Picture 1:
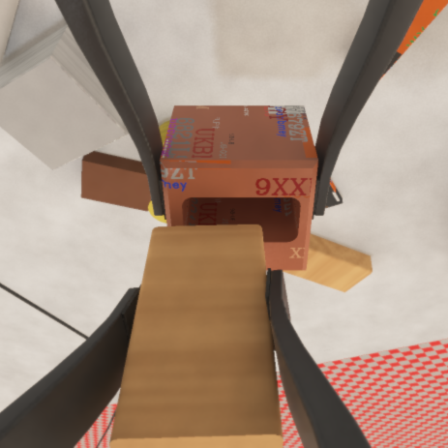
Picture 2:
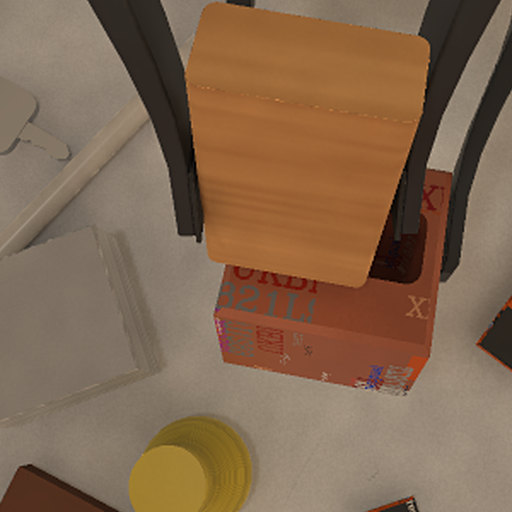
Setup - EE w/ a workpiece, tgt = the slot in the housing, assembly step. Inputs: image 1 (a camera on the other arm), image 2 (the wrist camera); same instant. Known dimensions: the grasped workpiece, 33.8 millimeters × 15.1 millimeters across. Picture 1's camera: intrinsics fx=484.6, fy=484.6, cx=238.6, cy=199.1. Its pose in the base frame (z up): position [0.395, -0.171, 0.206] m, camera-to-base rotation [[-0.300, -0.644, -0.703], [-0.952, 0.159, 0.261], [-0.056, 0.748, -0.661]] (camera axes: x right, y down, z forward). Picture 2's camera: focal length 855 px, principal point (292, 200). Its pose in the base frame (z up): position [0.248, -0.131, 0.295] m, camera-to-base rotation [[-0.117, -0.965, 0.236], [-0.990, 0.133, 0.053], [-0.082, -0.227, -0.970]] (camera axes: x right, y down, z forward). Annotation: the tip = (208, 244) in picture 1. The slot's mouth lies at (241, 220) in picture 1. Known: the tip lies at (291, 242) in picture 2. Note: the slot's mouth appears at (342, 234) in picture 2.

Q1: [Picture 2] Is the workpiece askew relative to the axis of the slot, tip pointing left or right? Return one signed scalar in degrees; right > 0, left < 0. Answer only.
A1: -1

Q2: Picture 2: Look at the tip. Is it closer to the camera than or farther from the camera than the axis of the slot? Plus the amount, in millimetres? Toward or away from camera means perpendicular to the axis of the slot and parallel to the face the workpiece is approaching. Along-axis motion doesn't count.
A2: closer, 5 mm

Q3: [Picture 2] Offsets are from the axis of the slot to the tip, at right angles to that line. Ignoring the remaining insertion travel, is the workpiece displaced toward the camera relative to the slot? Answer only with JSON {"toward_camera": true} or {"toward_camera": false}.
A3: {"toward_camera": true}

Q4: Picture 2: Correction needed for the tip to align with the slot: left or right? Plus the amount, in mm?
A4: right, 11 mm

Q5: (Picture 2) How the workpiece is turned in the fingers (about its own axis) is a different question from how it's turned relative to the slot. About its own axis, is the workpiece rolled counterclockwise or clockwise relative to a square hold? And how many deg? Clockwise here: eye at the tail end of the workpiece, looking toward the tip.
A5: clockwise, 11 degrees

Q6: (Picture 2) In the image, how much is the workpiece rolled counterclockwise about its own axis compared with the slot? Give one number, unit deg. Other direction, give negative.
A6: 1
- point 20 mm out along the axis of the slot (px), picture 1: (241, 264)
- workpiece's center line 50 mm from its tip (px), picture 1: (201, 386)
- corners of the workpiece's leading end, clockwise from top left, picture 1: (151, 226), (262, 224), (261, 261), (156, 263)
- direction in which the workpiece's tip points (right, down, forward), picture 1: [-0.02, -0.57, 0.82]
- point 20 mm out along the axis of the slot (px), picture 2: (349, 194)
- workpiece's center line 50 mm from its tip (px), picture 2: (303, 119)
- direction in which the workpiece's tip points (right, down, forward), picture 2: [-0.04, 0.44, 0.90]
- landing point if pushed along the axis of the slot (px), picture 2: (290, 250)
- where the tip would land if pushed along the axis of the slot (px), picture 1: (208, 235)
